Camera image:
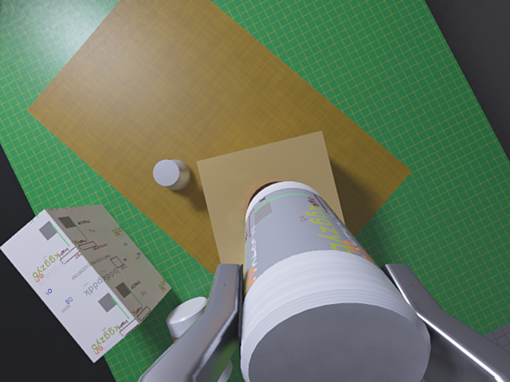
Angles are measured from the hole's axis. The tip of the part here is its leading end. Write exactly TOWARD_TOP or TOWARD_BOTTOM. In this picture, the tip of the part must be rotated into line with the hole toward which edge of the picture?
TOWARD_BOTTOM
